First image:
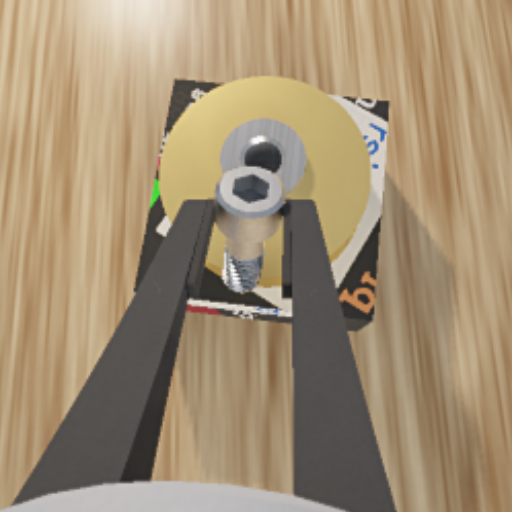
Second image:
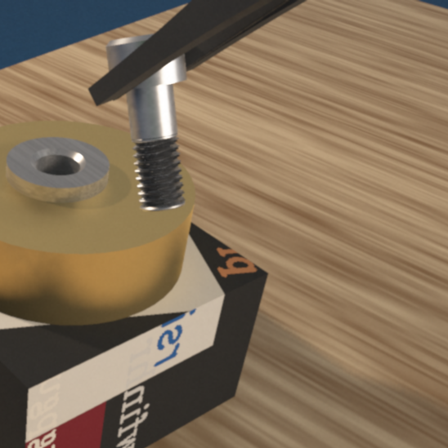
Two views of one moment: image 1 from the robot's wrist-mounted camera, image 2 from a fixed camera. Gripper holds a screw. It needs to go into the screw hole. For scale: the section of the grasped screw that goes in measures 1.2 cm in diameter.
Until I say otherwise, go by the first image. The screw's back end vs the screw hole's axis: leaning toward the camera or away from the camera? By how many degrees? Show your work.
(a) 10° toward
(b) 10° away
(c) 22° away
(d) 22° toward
Lower end at (241, 277)
30 mm back along its center line: (248, 217)
If it were straight, that would be at (233, 259)
The difference has a component of 40.0 px away from the camera
At about 3.56 px/mm, that's 40.0 / 3.56 = 11.2 mm
Its back end leans asin(11.2 / 30) = 22° that way, so its lower end points toward the camera
Answer: c
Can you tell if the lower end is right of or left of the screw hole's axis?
Left
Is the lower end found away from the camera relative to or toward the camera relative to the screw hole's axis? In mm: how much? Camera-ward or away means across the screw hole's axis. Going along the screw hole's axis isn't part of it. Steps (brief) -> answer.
The first image: lower end at (241, 277), screw hole at (263, 157)
The second image: lower end at (162, 206), screw hole at (58, 161)
Let g be the gap along the axis, d the offset away from the first image's camera, and s the offset to the right in the first image
s ≈ -15.3 mm
In the first image it looks -36.9 mm out along the axis: 0.37 g + 0.93 d + 0.1 s = -36.9
In the second image it looks -9.6 mm out along the axis: 0.88 g + 0.25 d + 0.41 s = -9.6
Solving: g = 7.9 mm, d = -41.2 mm
Answer: 41.2 mm toward
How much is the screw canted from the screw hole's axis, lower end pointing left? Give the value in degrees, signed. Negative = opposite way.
+12
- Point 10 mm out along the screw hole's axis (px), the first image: (261, 146)
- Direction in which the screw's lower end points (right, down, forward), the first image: [-0.12, 0.65, 0.75]
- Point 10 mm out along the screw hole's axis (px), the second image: (60, 130)
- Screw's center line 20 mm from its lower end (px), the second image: (153, 127)
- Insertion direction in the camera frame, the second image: [-0.06, 0.77, 0.63]
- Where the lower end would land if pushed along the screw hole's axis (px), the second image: (158, 233)
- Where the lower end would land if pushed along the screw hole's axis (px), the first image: (243, 281)
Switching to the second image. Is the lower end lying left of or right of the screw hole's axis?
Right
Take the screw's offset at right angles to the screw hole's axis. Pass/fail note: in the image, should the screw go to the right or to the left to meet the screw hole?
To the left
